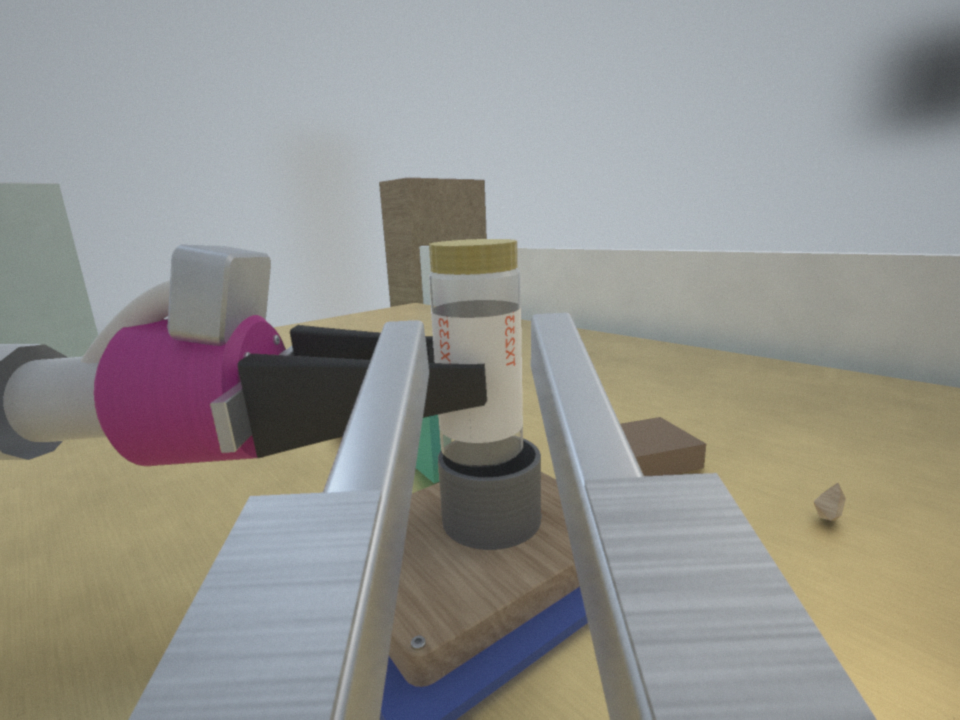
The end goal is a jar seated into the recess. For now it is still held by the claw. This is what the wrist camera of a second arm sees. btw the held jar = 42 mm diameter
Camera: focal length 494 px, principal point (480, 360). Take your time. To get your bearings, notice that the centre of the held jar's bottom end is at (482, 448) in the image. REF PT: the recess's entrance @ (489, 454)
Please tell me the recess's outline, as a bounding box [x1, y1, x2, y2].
[442, 434, 535, 477]
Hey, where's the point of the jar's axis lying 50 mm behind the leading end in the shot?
(478, 355)
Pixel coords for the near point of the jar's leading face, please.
(482, 466)
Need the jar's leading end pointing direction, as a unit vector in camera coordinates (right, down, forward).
[0.04, 0.95, 0.30]
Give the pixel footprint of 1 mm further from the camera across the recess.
0.9
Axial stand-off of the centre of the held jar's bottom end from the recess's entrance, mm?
2 mm
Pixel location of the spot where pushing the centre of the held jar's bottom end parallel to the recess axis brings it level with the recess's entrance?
(482, 452)
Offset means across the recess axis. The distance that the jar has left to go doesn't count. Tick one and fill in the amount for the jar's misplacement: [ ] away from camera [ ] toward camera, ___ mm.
Away from camera, 3 mm
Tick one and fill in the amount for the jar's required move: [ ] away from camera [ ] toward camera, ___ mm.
Toward camera, 3 mm
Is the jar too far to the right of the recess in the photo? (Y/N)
N
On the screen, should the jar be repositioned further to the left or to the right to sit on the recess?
It should be repositioned further to the right.
